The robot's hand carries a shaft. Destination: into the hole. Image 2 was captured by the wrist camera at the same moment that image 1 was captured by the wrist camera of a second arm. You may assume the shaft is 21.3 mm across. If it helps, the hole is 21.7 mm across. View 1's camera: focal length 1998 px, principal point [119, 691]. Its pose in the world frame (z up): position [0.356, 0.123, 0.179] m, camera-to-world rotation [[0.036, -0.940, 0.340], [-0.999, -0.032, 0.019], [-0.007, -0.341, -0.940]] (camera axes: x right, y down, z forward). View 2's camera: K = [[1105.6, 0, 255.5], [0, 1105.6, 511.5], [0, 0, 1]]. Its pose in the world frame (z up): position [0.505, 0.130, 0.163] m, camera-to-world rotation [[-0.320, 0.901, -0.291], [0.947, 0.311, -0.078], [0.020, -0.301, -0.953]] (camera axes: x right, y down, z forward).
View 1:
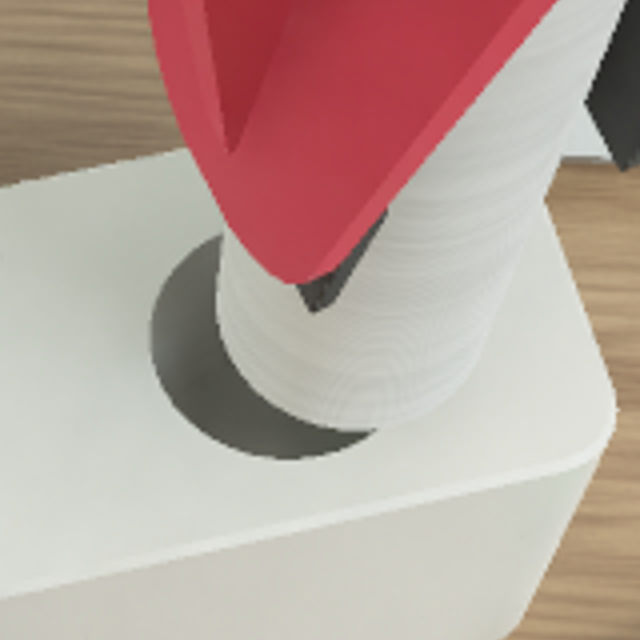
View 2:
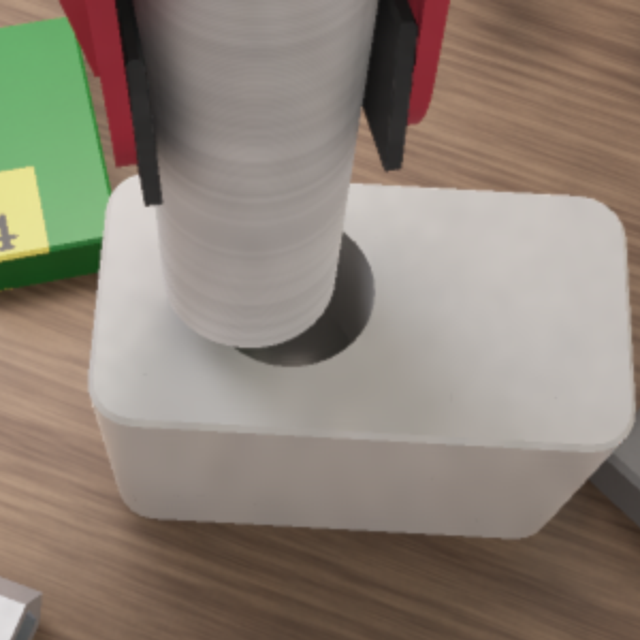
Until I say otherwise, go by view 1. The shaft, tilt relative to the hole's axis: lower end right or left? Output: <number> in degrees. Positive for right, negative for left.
-2
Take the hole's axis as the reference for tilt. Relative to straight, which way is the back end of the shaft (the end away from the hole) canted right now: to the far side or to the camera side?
Camera side
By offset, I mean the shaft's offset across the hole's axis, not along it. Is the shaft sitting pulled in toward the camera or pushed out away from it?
Pushed out away from the camera, 2.0 mm.
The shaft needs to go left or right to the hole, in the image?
Left
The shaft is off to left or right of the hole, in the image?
Right
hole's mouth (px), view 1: [285, 337]
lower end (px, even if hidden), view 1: [349, 316]
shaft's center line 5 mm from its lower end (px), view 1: [357, 286]
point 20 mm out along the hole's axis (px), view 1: [305, 192]
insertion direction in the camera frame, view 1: [0.01, 0.34, 0.94]
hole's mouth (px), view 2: [289, 288]
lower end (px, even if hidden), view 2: [248, 280]
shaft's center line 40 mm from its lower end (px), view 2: [254, 38]
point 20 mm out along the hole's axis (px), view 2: [298, 197]
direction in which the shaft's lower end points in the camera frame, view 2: [-0.02, 0.36, 0.93]
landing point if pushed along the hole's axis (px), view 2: [248, 285]
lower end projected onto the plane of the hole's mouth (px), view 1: [347, 324]
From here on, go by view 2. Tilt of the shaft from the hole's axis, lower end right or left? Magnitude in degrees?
0 degrees
